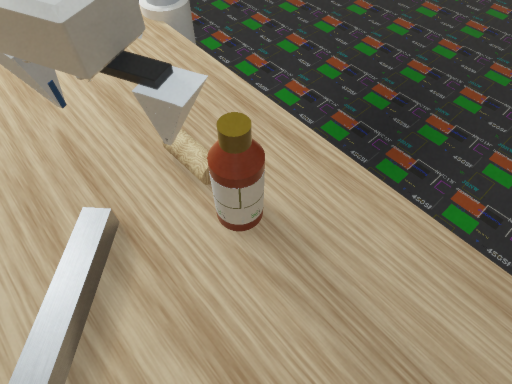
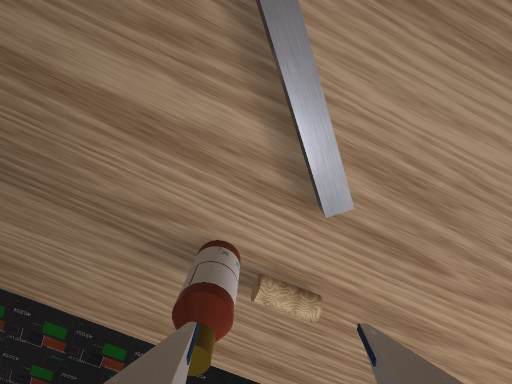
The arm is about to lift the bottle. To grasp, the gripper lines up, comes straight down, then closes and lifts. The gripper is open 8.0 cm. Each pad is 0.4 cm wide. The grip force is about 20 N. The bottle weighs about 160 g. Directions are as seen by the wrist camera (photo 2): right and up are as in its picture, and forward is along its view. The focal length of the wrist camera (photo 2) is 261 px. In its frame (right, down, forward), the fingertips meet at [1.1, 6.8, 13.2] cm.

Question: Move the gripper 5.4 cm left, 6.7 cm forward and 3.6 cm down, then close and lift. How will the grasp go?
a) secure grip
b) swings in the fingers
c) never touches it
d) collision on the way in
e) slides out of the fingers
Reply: a

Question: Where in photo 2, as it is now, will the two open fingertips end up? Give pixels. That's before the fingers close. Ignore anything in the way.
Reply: [147, 326] and [252, 328]

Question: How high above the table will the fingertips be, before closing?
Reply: 11.0 cm
